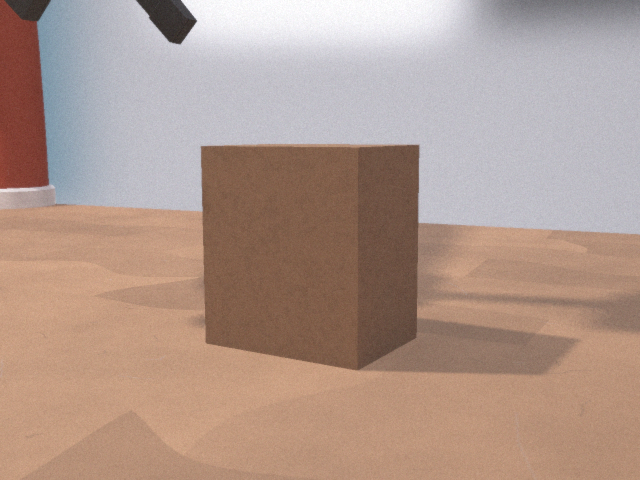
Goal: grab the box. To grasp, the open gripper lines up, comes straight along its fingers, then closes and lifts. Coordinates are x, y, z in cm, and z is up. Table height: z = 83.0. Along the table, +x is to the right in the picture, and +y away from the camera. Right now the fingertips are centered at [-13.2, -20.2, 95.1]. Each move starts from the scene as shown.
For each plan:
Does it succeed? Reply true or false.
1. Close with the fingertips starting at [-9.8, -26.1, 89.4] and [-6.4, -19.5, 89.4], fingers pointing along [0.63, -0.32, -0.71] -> true
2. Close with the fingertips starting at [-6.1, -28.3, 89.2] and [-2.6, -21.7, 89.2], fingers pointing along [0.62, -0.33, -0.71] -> true
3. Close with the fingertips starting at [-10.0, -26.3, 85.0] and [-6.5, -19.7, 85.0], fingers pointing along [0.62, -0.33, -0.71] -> true
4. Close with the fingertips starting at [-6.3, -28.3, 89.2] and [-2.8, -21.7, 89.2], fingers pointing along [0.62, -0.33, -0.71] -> true
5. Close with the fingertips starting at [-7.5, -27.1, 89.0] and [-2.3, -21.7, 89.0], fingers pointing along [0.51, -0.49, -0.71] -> true
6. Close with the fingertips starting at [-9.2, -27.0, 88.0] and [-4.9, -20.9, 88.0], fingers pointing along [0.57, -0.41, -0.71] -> true
